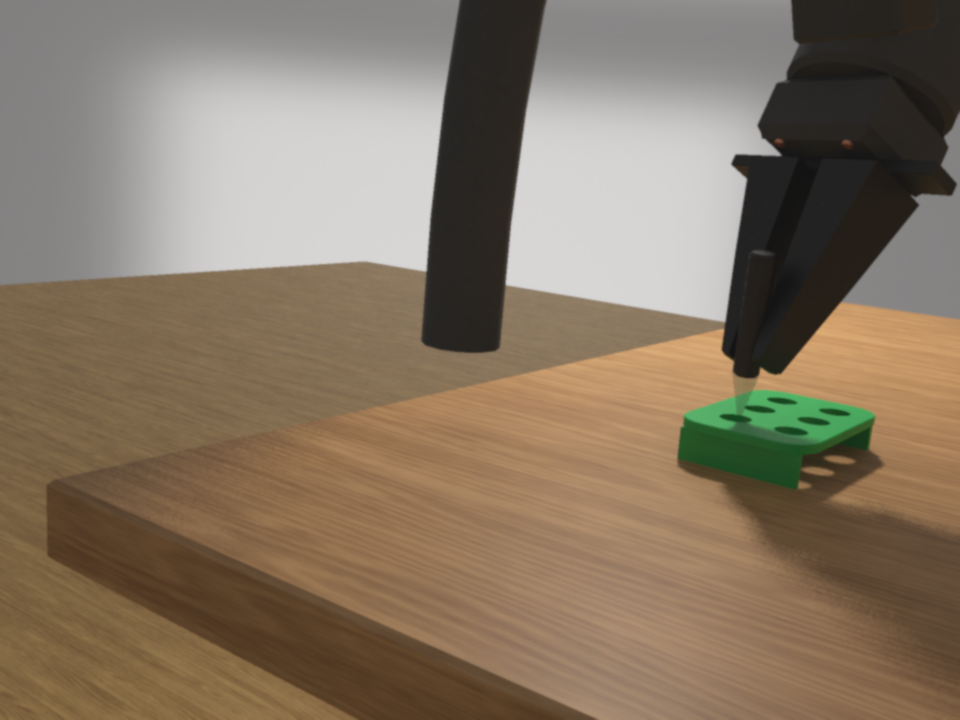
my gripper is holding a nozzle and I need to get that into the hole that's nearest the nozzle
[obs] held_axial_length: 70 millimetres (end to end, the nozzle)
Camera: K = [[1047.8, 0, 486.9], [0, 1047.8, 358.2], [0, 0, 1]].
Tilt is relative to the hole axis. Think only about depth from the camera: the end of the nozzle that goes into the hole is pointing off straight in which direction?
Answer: Away from the camera
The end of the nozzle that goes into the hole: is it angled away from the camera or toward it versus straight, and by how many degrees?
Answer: Away from the camera, 6.7°
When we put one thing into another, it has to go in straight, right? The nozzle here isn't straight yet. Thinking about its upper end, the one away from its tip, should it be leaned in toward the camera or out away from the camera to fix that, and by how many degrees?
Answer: Out away from the camera, 6.7 degrees.
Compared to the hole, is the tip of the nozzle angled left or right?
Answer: Left.
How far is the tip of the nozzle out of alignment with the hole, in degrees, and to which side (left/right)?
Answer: 1.5 degrees, left
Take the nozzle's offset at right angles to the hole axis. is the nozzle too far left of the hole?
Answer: no
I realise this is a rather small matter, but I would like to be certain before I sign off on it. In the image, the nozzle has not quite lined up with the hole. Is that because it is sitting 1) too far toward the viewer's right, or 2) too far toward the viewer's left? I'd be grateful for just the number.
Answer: 1
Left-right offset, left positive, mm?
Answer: -1.4 mm
